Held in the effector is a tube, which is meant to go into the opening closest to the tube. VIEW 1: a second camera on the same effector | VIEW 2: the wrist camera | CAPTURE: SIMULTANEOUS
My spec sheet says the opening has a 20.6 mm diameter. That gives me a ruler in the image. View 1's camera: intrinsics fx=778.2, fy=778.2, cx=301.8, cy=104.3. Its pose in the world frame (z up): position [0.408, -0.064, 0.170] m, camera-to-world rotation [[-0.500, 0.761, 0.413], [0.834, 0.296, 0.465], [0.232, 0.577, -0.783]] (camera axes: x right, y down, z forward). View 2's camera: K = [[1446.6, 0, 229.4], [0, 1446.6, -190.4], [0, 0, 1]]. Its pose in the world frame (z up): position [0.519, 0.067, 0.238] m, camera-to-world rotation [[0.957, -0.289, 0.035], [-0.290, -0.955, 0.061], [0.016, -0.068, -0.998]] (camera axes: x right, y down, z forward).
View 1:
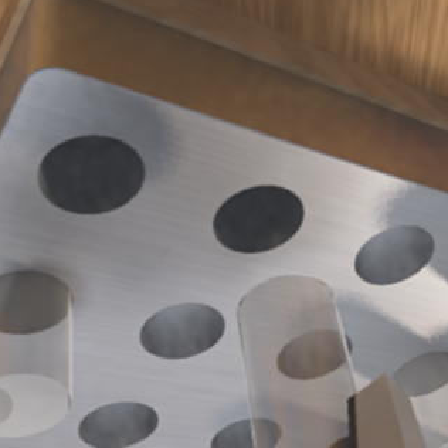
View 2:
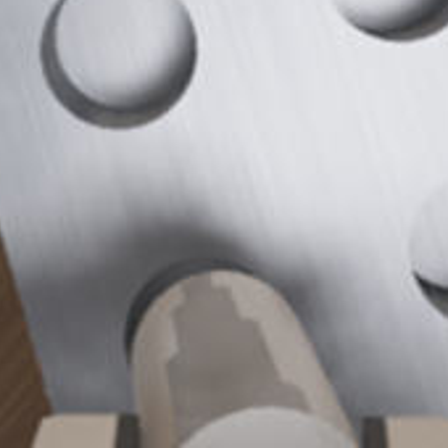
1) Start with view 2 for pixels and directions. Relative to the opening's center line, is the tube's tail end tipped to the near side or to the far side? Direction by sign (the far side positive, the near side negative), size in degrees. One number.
0.1

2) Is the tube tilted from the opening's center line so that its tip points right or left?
Left

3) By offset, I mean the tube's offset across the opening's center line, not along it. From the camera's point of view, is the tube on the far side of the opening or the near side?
The near side

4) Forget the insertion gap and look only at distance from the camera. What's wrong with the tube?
Too close to the camera.

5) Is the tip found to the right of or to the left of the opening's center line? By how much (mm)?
Right, 1.7 mm

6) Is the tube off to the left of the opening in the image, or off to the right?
It's off to the right.
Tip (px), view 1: x=285, y=303
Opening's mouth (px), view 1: x=259, y=220
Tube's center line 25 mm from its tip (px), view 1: x=307, y=418
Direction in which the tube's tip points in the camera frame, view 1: [-0.18, -0.62, 0.76]
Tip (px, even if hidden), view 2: x=218, y=358
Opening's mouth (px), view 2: x=204, y=338
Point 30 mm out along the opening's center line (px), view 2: x=203, y=421
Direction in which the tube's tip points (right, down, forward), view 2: [-0.09, 0.07, 0.99]
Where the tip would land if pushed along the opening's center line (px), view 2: x=217, y=308
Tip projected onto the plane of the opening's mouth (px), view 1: x=265, y=231
